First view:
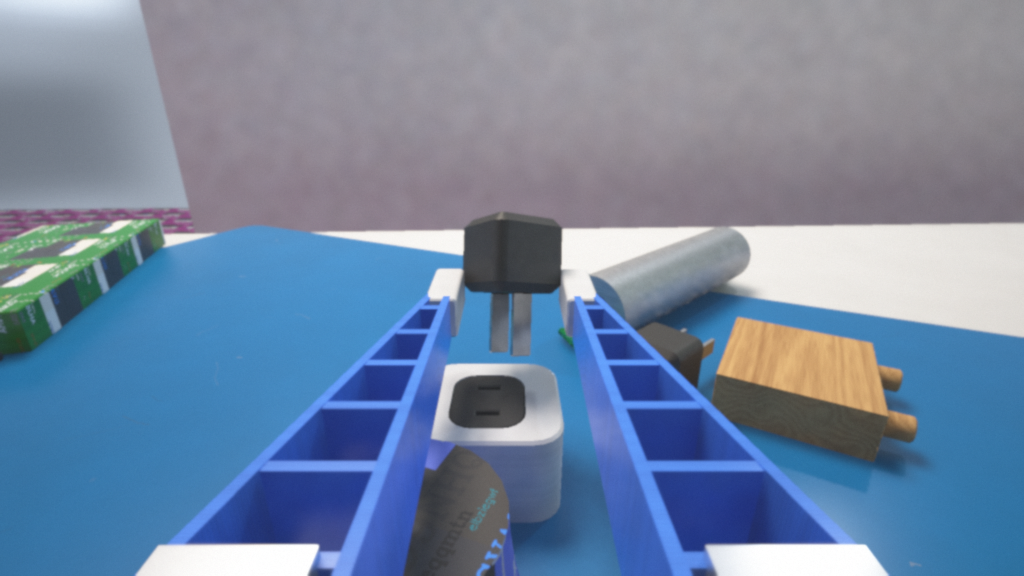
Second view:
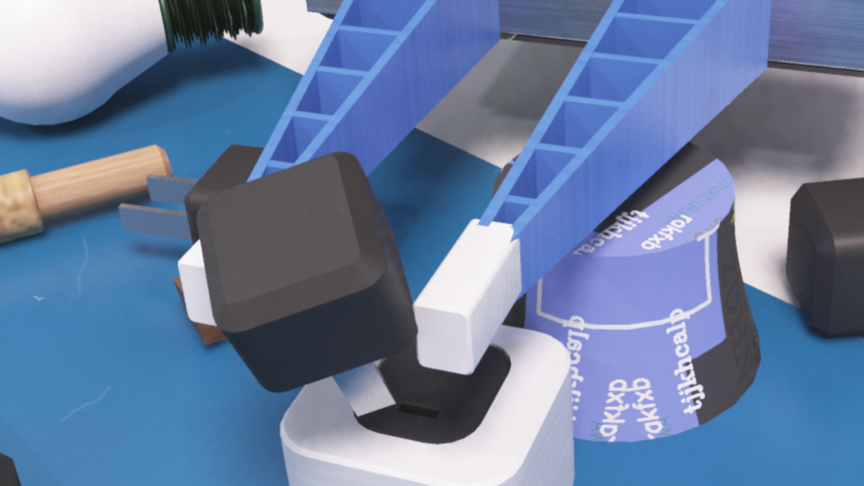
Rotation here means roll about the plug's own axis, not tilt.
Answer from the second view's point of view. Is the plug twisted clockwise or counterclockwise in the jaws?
counterclockwise
